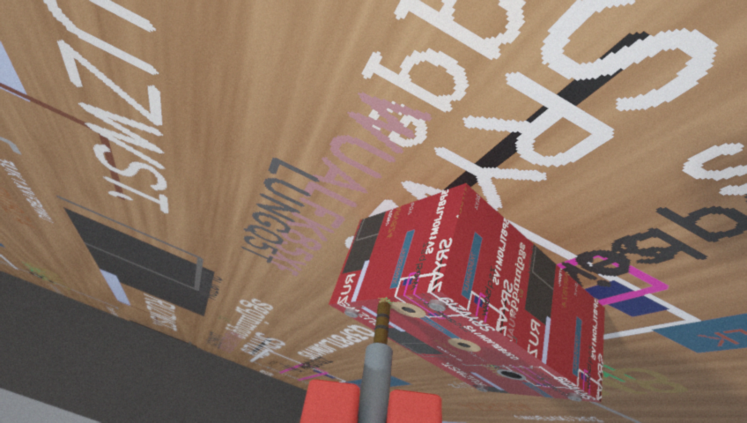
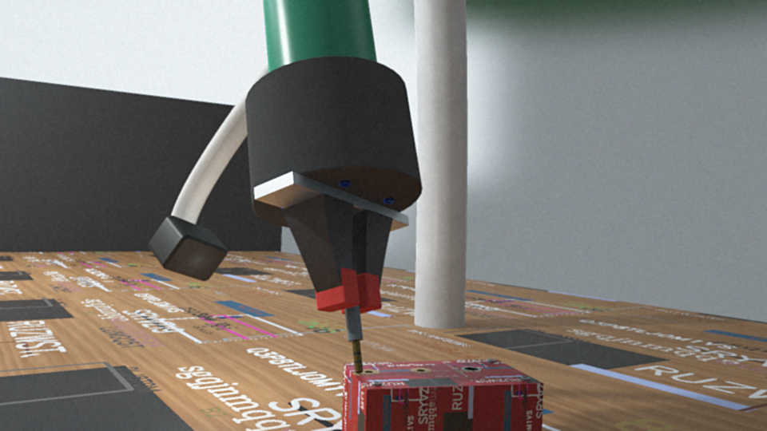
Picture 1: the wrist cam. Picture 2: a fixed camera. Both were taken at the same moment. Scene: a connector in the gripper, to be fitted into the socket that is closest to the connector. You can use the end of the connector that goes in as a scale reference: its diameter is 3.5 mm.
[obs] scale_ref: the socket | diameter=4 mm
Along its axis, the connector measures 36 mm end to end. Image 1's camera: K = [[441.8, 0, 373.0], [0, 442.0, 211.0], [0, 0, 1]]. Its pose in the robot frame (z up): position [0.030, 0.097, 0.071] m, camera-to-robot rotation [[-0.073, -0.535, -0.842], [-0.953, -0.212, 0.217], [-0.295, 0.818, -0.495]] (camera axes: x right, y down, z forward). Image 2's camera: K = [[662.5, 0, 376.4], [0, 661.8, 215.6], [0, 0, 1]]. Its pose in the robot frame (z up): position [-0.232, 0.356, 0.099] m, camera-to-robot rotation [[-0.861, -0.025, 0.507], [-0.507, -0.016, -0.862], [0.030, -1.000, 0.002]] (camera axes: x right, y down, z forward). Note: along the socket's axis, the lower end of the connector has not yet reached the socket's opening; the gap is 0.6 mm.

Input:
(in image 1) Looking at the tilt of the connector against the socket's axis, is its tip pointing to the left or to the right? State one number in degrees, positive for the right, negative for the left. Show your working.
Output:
Tip at [384, 304]
30 mm back along its center line: [372, 415]
If it were straight, that would be at [348, 422]
The difference has a component of 21.7 px to the right
At about 4.45 px/mm, that's 21.7 / 4.45 = 4.9 mm
Its tail end leans asin(4.9 / 30) = 9° that way, so its tip points to the left
So: -9

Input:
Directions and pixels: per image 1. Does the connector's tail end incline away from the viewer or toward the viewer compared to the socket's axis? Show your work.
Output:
If it were straight, the connector would be seen about 71° from end-on
It's seen about 53° from end-on
Its tail end leans 71 - 53 = 18° toward the viewer, so its tip points away from the viewer
So: toward
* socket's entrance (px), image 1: [408, 309]
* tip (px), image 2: [359, 373]
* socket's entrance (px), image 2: [368, 371]
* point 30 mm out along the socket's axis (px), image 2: [370, 303]
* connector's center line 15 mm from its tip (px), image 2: [355, 338]
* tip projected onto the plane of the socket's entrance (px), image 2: [359, 374]
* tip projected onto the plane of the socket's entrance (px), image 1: [384, 302]
